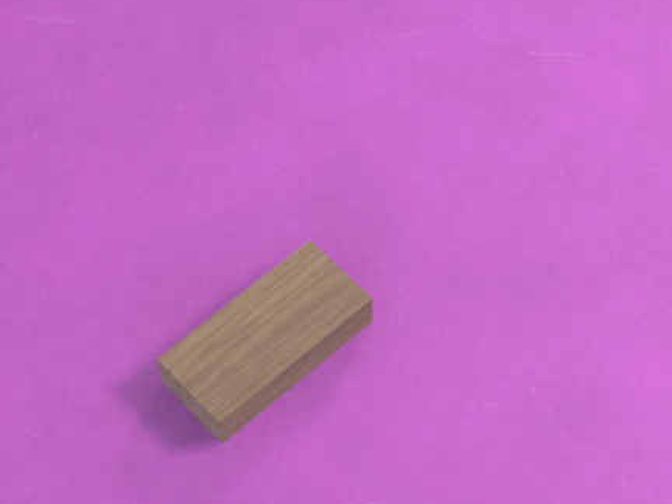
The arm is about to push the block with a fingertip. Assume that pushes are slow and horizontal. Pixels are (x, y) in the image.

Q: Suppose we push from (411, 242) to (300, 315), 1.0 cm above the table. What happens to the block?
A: It slides along with almost no turn.
